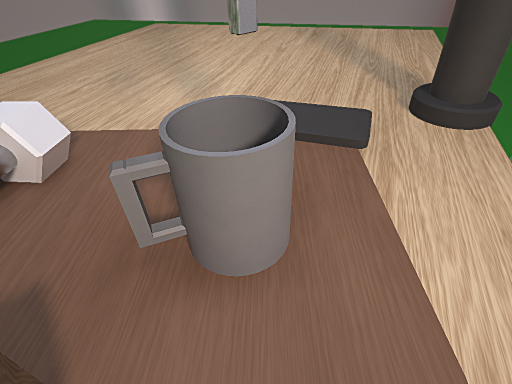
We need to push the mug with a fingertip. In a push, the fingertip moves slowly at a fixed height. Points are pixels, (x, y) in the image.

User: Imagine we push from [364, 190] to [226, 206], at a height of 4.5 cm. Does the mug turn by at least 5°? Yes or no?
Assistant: Yes
